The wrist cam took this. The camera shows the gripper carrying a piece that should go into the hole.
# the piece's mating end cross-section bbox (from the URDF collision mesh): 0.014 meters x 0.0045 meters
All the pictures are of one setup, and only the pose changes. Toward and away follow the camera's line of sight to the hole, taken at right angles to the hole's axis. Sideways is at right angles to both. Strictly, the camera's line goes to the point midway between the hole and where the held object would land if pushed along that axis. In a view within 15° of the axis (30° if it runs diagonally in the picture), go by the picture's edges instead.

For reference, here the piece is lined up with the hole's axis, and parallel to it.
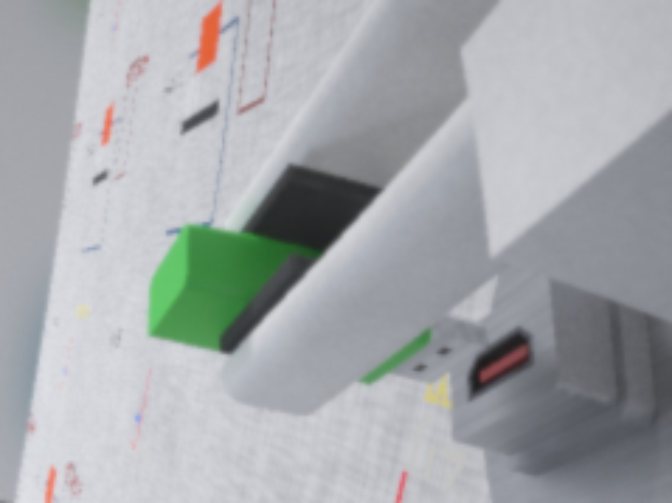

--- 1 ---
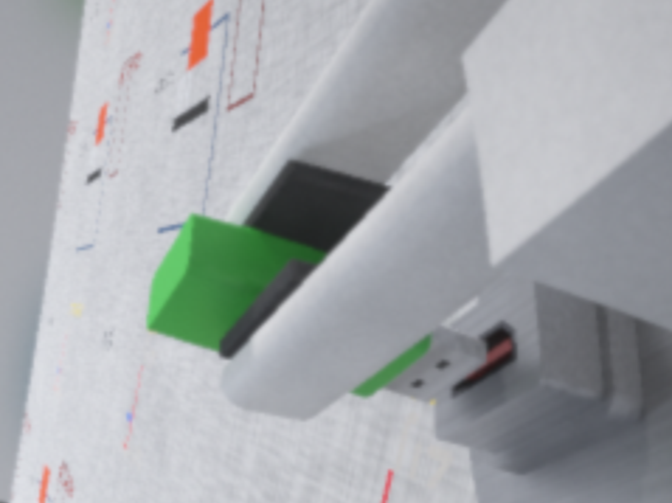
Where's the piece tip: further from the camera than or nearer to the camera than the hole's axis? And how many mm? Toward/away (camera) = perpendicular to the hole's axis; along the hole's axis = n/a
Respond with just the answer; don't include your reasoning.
further, 1.6 mm

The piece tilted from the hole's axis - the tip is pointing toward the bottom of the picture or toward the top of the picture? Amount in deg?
down, 5°

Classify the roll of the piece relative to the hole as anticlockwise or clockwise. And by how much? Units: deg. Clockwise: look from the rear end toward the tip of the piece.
anticlockwise, 4°

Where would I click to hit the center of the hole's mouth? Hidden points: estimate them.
(481, 357)

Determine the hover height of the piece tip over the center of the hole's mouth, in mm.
2.4 mm

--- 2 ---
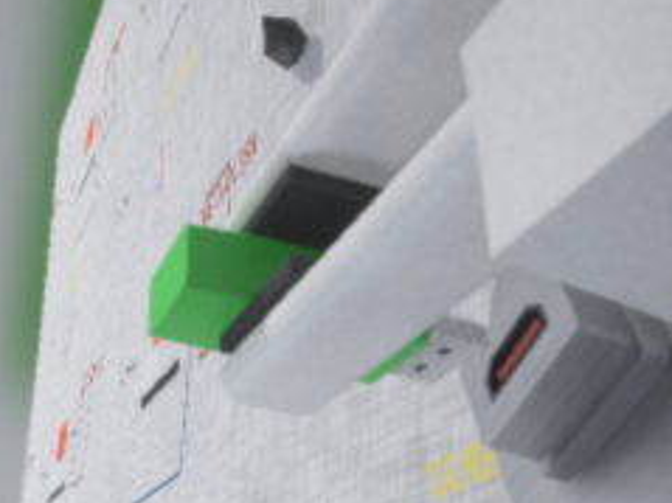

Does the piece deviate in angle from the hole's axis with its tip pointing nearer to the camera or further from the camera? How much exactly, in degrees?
0°

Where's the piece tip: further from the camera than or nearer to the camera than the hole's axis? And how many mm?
nearer, 2.2 mm

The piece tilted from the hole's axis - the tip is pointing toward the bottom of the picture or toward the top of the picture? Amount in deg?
0°

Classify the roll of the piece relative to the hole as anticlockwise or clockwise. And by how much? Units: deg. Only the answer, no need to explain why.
clockwise, 23°

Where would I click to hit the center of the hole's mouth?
(514, 348)

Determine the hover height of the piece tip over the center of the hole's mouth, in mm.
9.9 mm

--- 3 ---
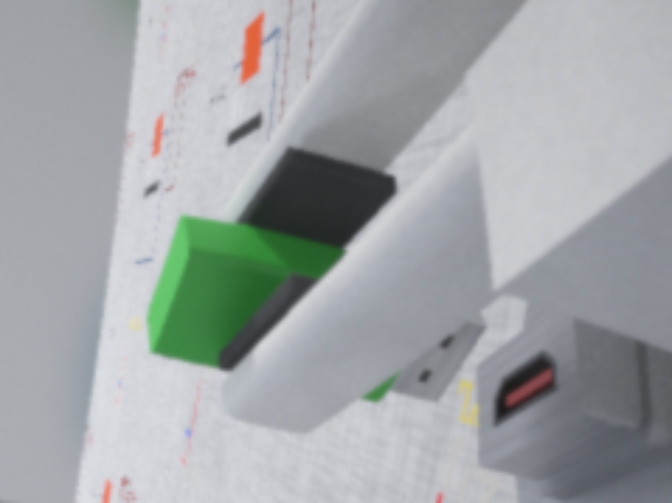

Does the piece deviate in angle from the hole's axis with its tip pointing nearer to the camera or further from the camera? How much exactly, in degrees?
further, 4°

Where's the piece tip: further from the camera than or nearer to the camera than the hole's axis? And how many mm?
further, 3.4 mm

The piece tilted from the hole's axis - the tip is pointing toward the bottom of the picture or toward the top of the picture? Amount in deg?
down, 1°

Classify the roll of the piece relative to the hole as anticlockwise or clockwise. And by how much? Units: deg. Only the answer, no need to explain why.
anticlockwise, 25°

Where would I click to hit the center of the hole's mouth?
(523, 386)

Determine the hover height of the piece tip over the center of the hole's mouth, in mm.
8.7 mm

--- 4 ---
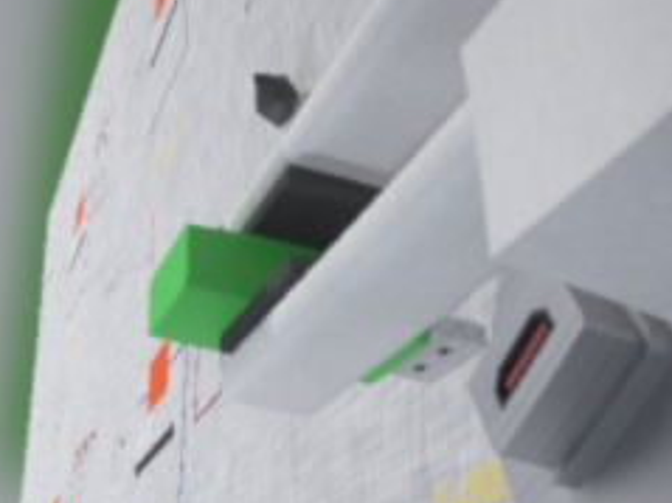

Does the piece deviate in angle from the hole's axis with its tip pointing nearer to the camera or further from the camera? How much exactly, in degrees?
0°

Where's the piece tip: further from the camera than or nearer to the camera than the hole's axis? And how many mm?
nearer, 2.8 mm

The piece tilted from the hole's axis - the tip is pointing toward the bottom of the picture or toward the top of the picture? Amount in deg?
0°

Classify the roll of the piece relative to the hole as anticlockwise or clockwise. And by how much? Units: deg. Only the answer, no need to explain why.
clockwise, 29°

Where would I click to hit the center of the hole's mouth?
(521, 355)

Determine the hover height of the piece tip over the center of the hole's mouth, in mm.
11.8 mm

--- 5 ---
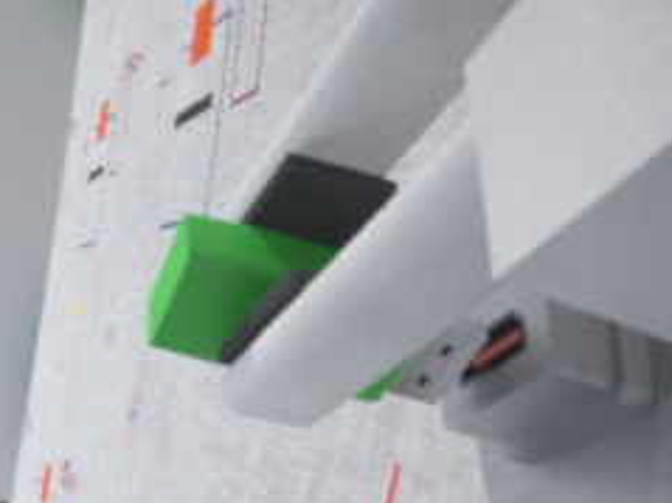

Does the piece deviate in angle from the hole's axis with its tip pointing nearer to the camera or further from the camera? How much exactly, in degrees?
nearer, 1°

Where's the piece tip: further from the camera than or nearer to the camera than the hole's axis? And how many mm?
further, 2.3 mm

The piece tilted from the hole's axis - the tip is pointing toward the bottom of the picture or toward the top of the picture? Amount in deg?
down, 2°

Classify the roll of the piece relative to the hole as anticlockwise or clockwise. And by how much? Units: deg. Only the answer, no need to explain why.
anticlockwise, 18°

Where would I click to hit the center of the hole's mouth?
(491, 347)

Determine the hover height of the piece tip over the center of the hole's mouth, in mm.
3.1 mm

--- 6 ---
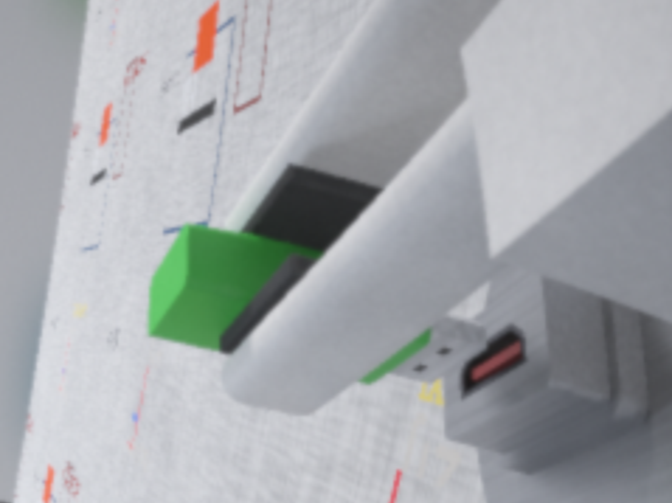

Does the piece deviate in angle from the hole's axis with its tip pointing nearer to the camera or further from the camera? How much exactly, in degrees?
0°

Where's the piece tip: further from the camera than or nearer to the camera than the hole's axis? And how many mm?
further, 0.1 mm

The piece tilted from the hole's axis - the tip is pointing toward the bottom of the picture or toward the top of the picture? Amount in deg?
0°

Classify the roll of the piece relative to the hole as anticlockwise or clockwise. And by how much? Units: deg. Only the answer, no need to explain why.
0°

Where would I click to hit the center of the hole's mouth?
(491, 359)

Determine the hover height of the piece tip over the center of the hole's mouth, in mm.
5.2 mm

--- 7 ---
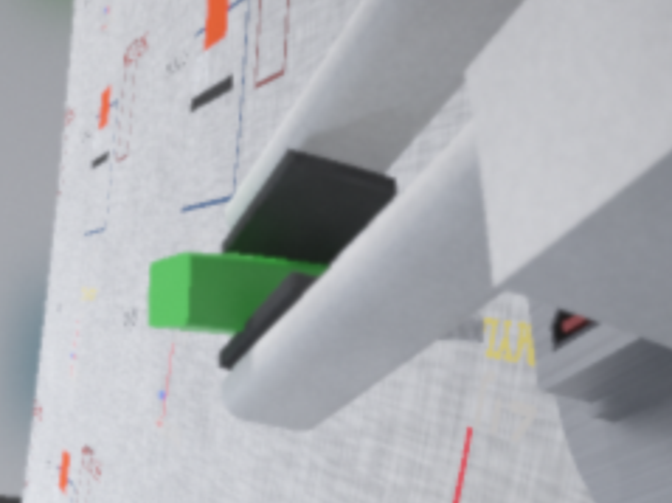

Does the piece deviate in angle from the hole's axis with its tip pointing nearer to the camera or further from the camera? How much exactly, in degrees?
further, 2°

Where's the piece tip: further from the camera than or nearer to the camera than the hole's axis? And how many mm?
further, 1.3 mm

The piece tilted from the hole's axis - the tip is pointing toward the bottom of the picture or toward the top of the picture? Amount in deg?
up, 4°

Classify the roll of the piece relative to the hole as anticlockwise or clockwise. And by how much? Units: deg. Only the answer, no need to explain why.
clockwise, 22°

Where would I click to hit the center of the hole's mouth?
(583, 311)

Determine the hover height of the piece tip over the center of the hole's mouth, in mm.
19.8 mm
